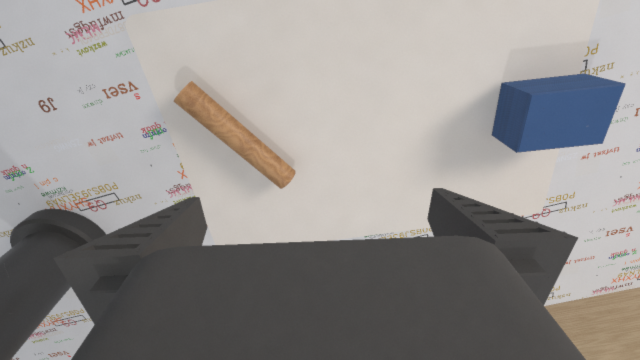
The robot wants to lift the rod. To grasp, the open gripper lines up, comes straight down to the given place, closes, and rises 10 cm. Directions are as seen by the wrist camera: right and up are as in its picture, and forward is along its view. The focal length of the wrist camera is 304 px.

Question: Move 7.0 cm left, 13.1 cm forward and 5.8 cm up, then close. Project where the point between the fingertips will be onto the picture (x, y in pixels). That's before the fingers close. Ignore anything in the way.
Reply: (236, 126)

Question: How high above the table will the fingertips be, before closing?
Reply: 1.6 cm

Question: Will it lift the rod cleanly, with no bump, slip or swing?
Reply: No.
